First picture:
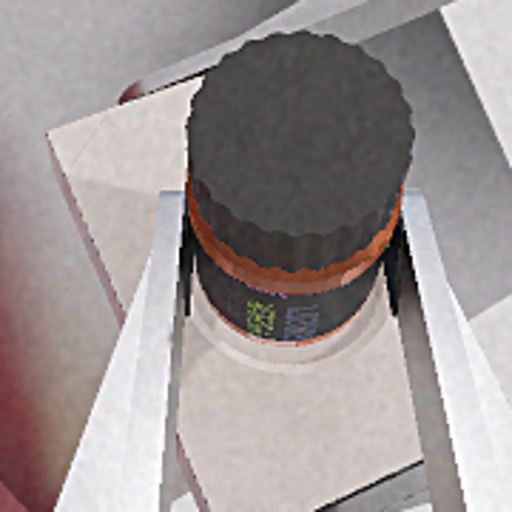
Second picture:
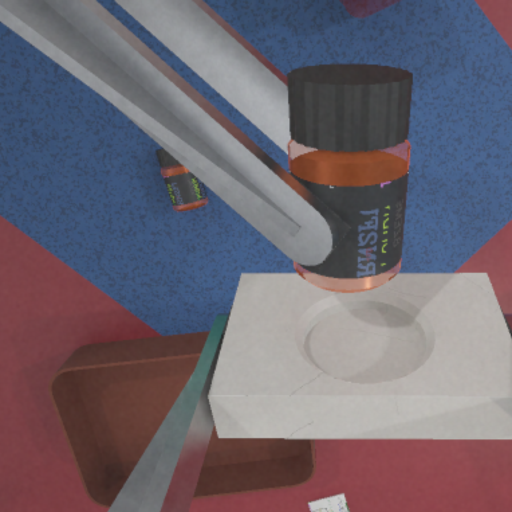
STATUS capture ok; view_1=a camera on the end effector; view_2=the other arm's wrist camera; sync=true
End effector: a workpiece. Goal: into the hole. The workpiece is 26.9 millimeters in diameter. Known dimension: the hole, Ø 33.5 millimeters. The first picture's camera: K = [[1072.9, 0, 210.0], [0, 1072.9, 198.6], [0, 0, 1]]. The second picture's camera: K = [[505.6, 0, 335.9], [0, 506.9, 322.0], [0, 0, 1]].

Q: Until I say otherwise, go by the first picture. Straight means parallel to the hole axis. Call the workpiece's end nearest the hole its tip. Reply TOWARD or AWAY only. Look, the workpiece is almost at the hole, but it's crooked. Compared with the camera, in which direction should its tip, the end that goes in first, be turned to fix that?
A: TOWARD
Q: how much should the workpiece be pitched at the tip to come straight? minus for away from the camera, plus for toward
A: +3°
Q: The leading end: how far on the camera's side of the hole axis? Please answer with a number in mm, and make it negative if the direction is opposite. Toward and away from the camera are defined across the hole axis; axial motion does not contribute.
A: 7
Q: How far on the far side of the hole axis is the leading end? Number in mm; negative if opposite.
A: -7
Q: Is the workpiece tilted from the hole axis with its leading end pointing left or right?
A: right
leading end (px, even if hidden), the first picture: x=285, y=263
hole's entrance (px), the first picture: x=286, y=264
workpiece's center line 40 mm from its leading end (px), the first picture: x=297, y=148
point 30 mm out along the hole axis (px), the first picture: x=311, y=188
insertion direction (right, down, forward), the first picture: [-0.05, 0.41, 0.91]
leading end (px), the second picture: x=347, y=269
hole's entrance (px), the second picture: x=364, y=332
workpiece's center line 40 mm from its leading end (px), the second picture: x=349, y=100
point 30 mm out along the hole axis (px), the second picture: x=368, y=233
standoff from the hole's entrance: 17 mm
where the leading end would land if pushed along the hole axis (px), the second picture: x=346, y=320
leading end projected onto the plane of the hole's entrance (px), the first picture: x=273, y=300
